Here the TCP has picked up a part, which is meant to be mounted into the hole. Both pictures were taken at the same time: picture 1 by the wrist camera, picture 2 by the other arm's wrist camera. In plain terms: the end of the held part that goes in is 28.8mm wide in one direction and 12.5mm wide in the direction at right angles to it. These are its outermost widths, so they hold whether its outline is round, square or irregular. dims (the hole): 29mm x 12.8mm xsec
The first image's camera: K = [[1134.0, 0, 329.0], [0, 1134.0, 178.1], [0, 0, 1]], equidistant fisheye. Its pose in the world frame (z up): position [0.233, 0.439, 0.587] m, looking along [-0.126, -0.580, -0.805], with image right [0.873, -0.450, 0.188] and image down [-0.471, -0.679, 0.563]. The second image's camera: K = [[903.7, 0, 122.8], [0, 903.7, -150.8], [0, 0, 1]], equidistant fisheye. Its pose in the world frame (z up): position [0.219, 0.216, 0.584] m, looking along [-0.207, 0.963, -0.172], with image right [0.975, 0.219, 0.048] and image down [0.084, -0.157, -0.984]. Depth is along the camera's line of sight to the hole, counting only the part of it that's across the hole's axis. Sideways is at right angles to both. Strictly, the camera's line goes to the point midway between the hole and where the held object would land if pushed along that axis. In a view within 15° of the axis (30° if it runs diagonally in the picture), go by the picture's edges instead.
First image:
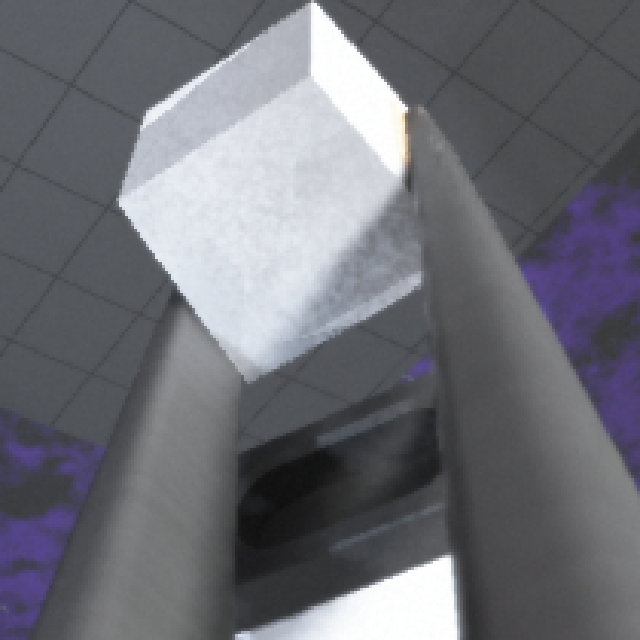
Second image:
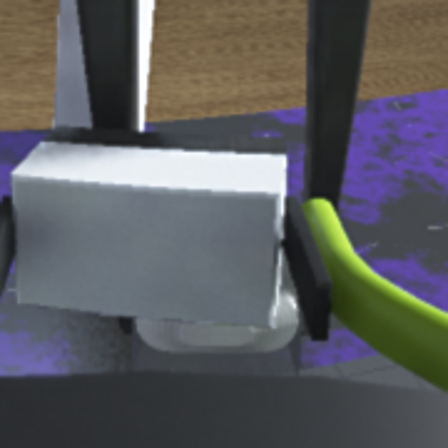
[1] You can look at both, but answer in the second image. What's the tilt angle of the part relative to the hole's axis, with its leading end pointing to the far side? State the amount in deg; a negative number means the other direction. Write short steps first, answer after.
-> Leading end at (217, 333)
10 mm back along its center line: (217, 308)
If it were straight, that would be at (223, 306)
The difference has a component of 4.1 px to the far side
At about 4.59 px/mm, that's 4.1 / 4.59 = 0.9 mm
Its tail end leans asin(0.9 / 10) = 5° that way, so its leading end points to the near side
So: -5
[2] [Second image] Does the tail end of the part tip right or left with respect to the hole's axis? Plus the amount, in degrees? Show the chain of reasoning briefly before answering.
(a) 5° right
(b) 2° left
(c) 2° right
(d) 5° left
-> Leading end at (217, 333)
10 mm back along its center line: (217, 308)
If it were straight, that would be at (223, 306)
The difference has a component of 5.0 px left
At about 5.44 px/mm, that's 5.0 / 5.44 = 0.9 mm
Its tail end leans asin(0.9 / 10) = 5° that way, so its leading end points right
So: d
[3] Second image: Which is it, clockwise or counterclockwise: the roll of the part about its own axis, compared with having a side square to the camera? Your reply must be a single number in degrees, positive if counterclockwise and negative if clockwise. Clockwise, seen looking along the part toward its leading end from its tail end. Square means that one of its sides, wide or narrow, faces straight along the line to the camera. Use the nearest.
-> 1
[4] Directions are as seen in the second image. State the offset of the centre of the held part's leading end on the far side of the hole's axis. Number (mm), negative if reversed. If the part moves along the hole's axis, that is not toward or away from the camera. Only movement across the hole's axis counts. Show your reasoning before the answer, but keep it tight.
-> The second image: leading end at (217, 333), hole at (169, 192)
The first image: leading end at (381, 297), hole at (338, 473)
Let g be the gap along the axis, d the offset away from the second image's camera, and s the offset to the right in the second image
s ≈ 14.7 mm
In the second image it looks -20.2 mm out along the axis: 0.41 g - 0.9 d + 0.11 s = -20.2
In the first image it looks 14.7 mm out along the axis: 0.77 g + 0.64 d - 0.1 s = 14.7
Solving: g = 0.6 mm, d = 24.5 mm
So: 24.5
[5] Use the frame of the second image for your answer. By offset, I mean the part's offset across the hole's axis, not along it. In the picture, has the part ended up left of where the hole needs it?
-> No
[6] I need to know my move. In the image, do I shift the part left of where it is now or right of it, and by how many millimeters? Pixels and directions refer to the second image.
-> Left of it, 14.7 mm
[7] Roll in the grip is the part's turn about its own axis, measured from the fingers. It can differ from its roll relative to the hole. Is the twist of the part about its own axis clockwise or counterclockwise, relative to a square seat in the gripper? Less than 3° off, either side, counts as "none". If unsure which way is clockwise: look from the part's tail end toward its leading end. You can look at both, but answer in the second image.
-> none
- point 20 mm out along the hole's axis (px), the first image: (248, 355)
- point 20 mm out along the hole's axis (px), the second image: (187, 151)
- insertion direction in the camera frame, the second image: [-0.21, 0.02, -0.98]
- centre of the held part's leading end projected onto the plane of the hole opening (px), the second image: (216, 335)
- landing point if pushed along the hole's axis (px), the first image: (384, 302)
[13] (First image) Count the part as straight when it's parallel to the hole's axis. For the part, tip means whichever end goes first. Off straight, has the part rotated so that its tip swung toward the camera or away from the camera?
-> Toward the camera
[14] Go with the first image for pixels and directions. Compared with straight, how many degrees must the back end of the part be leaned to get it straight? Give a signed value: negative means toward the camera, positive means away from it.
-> -6°
